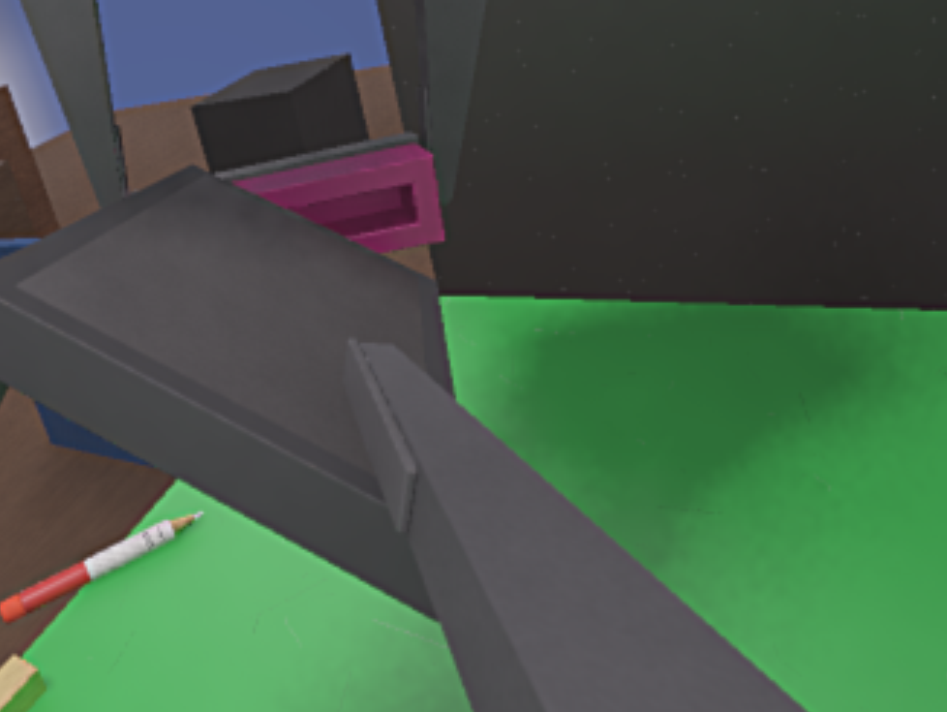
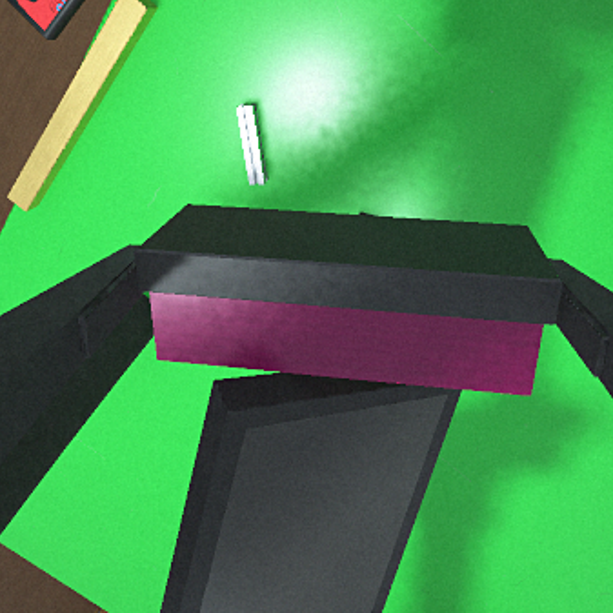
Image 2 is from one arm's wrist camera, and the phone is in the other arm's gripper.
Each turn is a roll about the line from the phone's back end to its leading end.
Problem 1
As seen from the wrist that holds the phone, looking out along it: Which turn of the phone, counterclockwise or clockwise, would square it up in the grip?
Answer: counterclockwise

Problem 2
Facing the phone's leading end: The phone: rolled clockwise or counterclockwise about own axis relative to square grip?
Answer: counterclockwise

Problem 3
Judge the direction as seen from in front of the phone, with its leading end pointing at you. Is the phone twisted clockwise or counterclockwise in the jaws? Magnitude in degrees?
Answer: counterclockwise, 21°

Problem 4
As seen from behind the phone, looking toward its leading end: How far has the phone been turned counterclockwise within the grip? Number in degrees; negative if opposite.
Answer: -21
